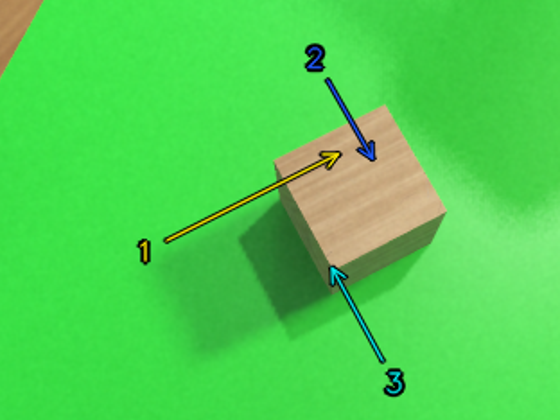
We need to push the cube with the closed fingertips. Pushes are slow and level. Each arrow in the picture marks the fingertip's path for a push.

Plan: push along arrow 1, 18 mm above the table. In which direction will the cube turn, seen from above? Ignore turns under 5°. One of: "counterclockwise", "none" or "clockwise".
clockwise
